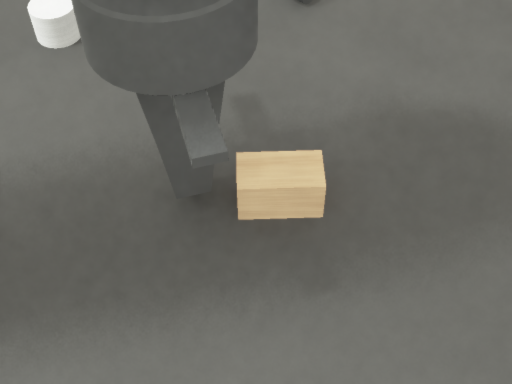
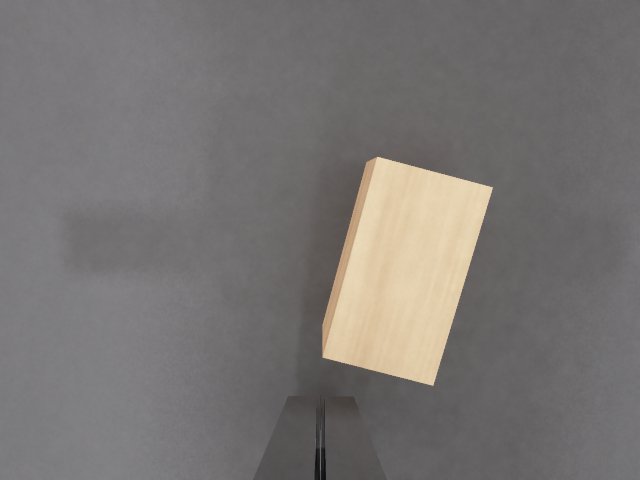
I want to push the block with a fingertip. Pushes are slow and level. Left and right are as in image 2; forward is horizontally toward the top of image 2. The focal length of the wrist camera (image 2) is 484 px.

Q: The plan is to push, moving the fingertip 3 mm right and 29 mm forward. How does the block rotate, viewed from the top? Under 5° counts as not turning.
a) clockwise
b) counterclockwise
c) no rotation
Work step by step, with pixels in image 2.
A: The push goes from (320, 428) to (333, 312).
In image 2, it goes mostly up.
The center of mass is at (397, 264). Projected to the push's height, it's at (393, 260).
The push's line passes left of the center of mass.
Pushing up, left of the center of mass, turns it clockwise.
Answer: a
